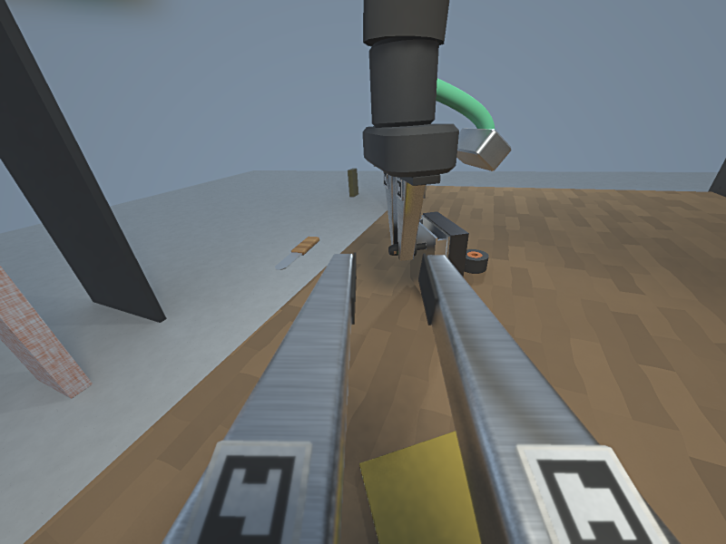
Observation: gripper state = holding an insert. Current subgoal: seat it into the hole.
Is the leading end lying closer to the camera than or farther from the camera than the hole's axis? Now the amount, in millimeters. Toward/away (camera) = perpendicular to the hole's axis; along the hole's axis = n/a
Hard to tell from this view: probably between 5.0 mm closer and 7.0 mm farther. A closer look or another angle would help.
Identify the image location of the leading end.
(425, 246)
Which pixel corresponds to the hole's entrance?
(425, 245)
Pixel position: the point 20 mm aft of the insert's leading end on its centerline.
(406, 248)
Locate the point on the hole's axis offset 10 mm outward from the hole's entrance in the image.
(416, 247)
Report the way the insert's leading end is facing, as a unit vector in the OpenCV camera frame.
[0.98, -0.14, 0.12]
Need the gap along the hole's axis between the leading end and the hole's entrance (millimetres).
0.2
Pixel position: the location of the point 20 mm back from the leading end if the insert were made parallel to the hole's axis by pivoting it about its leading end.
(406, 248)
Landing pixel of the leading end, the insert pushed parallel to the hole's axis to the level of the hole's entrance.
(425, 246)
